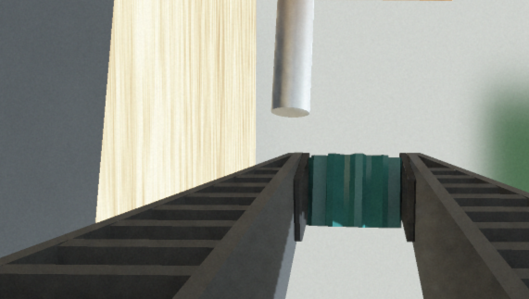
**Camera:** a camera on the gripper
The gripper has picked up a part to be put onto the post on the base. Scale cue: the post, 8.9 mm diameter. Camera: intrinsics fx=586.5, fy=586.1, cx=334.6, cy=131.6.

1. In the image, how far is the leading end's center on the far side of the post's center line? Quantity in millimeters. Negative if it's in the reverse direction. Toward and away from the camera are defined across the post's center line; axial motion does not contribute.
12.3
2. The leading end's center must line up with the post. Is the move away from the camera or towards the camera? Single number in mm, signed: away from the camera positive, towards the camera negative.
-12.3
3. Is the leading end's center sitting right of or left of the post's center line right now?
Right
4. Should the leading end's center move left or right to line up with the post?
Left
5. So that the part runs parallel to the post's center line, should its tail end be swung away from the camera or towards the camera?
Towards
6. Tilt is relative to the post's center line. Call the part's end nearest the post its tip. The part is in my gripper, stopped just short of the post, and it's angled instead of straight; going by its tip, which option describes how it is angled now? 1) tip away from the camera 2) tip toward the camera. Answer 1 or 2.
2
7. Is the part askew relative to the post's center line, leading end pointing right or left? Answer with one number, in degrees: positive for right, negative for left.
0
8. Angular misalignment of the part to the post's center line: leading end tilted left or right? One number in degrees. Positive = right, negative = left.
0
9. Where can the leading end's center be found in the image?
(355, 158)
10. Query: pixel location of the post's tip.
(290, 112)
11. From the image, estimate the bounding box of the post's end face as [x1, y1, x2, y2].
[271, 107, 309, 117]
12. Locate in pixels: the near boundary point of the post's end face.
(289, 107)
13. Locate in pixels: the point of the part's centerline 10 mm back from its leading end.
(354, 198)
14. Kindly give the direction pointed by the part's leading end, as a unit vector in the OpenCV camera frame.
[0.03, -0.99, 0.15]
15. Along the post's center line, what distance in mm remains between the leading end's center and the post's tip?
8.0 mm
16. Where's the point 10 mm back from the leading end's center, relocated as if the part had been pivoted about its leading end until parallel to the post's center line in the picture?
(354, 198)
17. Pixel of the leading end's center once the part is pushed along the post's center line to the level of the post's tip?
(356, 127)
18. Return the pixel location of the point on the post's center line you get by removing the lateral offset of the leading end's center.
(288, 146)
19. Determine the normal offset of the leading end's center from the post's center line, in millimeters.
20.2
